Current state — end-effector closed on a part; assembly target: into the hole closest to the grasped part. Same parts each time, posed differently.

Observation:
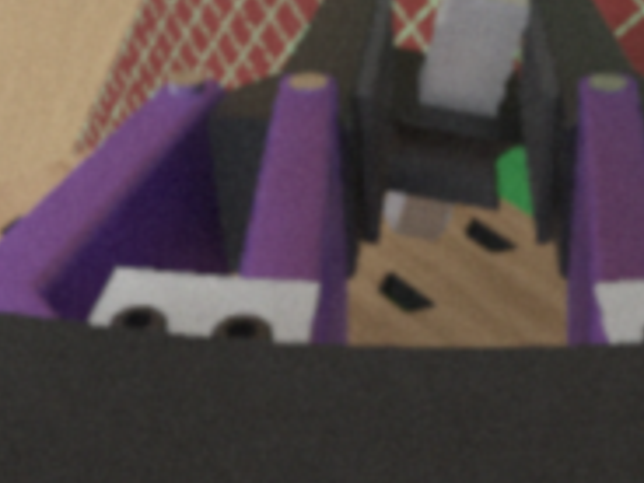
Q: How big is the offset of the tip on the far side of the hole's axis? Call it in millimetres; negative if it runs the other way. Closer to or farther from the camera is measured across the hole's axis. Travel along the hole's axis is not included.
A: -2.0

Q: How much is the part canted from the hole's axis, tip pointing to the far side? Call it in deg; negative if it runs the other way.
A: 2

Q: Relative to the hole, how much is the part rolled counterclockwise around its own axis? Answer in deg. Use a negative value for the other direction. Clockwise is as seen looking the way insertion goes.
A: 41
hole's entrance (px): (402, 294)
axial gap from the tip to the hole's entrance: 20.6 mm

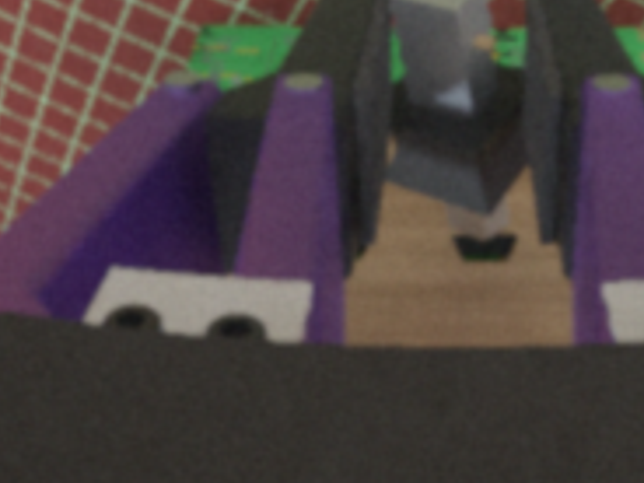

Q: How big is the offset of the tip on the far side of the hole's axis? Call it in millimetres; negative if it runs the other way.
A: 0.1

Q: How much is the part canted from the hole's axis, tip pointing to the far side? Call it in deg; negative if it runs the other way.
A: -5

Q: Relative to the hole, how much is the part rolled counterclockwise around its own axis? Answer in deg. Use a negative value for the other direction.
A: -30
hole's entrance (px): (485, 247)
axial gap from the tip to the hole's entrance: 7.6 mm

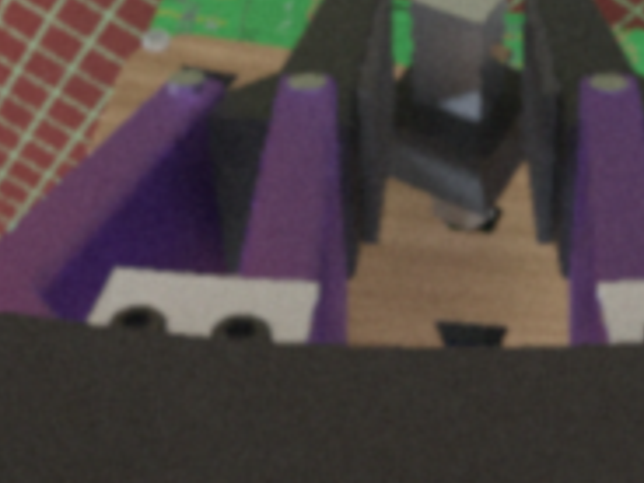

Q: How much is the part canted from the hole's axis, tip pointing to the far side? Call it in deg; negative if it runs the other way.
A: 2

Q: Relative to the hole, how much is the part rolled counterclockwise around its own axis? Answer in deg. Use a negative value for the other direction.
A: -28
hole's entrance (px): (470, 218)
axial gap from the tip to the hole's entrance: 1.0 mm

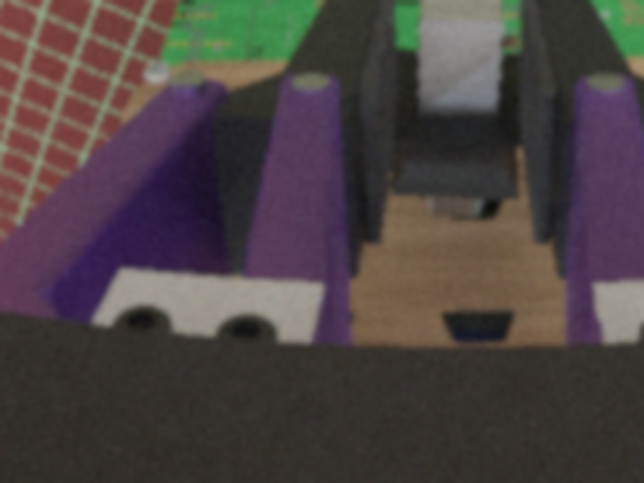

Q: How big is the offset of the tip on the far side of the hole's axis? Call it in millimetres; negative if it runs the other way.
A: -0.1

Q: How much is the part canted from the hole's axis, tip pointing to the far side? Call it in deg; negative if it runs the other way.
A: 2

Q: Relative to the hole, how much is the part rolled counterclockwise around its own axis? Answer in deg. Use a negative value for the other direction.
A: -3
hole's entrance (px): (472, 206)
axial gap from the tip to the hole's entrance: 0.3 mm

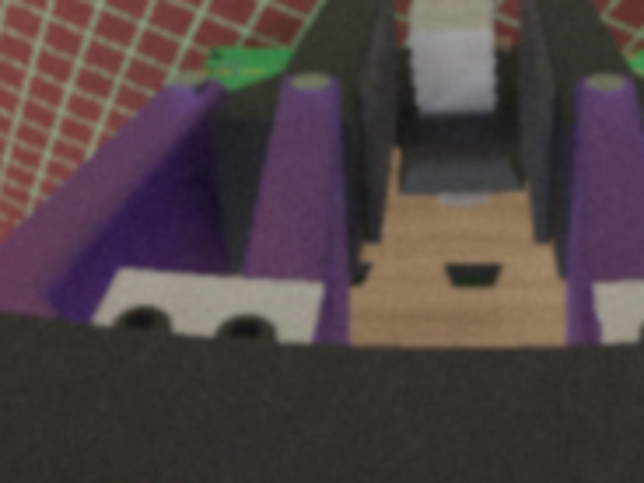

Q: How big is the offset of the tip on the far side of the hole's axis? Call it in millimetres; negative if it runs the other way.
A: 2.7

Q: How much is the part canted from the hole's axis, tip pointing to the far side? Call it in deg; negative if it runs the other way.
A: 5

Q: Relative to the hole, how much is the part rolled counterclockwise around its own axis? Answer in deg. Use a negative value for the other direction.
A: 0
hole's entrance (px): (473, 275)
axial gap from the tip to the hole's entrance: 27.0 mm
